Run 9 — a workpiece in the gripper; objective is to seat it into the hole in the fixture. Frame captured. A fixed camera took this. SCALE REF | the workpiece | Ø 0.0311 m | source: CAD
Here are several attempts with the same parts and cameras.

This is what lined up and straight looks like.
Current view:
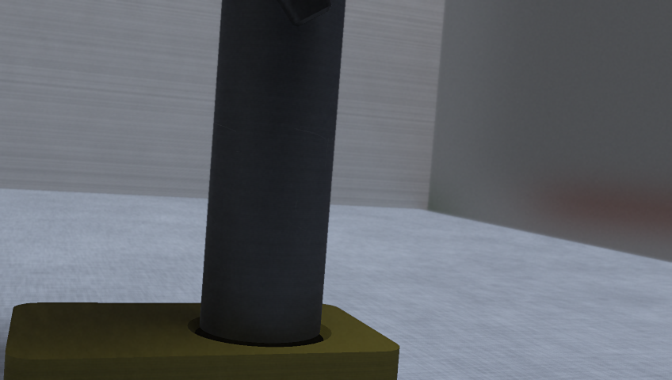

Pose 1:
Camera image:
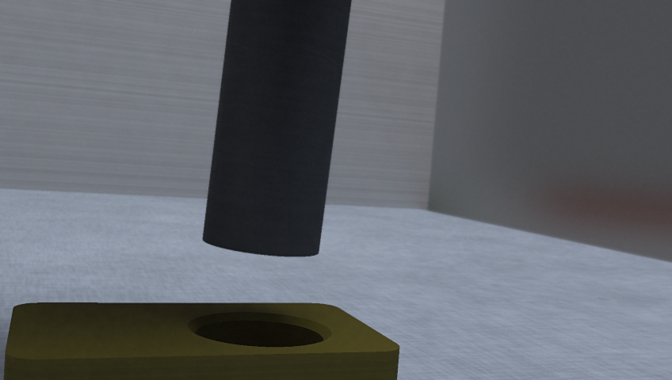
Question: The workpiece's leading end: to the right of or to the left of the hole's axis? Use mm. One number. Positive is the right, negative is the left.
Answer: -1.4

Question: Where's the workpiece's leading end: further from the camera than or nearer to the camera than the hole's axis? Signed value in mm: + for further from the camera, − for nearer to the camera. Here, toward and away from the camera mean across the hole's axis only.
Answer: +7.3

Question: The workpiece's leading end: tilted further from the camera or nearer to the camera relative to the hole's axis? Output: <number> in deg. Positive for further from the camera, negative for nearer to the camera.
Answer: +1.0
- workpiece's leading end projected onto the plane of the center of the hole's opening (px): (255, 321)
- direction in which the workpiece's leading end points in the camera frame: [-0.13, 0.99, 0.06]

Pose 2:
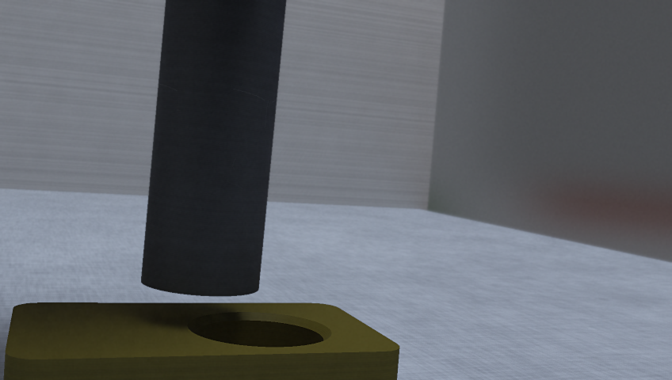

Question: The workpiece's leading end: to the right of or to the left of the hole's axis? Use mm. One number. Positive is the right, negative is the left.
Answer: -16.3

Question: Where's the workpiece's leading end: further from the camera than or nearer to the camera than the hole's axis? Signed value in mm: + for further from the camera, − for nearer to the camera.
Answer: +8.7

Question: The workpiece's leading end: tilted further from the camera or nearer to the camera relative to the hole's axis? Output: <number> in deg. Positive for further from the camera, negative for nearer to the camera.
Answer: -0.2
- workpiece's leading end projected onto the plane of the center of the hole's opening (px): (198, 317)
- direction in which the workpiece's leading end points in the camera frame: [-0.10, 0.99, 0.05]
